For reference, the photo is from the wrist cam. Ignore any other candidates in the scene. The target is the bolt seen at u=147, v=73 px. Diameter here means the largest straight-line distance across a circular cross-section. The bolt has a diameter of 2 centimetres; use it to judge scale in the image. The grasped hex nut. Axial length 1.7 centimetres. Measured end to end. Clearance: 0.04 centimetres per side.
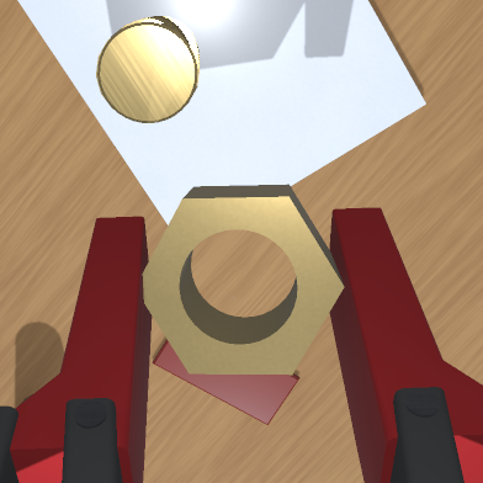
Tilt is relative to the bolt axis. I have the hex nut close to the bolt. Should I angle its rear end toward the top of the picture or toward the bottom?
Bottom
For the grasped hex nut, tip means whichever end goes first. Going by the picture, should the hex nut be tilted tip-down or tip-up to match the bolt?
tip-up
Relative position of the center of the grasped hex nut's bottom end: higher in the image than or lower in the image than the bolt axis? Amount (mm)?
lower, 37.0 mm
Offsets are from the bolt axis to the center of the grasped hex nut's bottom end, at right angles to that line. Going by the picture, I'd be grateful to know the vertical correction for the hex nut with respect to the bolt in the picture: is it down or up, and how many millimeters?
Up, 37.0 mm
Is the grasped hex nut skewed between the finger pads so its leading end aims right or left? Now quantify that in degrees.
right, 6°
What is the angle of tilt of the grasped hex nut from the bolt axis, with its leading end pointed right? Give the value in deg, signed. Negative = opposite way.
+6
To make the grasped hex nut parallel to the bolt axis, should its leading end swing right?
no
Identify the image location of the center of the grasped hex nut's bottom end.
(243, 266)
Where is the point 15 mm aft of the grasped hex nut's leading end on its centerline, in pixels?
(238, 284)
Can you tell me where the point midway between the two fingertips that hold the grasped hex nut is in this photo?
(238, 258)
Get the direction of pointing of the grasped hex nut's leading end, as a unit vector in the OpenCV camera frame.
[0.12, -0.16, 0.98]
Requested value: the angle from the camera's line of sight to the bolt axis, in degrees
6°
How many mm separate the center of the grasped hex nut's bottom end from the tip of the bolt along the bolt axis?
Unclear when looking along the axis: roughly 2 to 19 mm. A side view would help.
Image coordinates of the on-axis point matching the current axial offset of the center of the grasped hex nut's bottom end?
(145, 76)
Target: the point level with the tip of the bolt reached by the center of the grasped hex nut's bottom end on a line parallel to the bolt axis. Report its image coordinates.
(242, 258)
